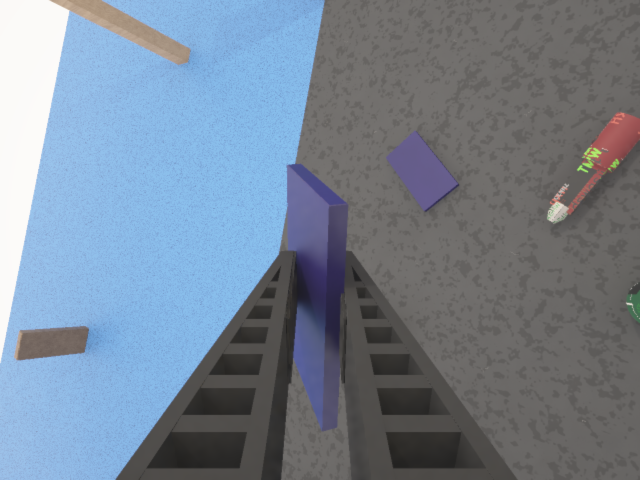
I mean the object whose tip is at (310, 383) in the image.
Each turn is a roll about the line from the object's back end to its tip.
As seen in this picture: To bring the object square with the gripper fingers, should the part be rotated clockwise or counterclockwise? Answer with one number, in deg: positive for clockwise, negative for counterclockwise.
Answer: 18

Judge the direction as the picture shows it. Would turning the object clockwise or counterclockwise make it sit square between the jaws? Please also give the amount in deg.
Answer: Clockwise, 18°

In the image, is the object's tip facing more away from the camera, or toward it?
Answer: Away
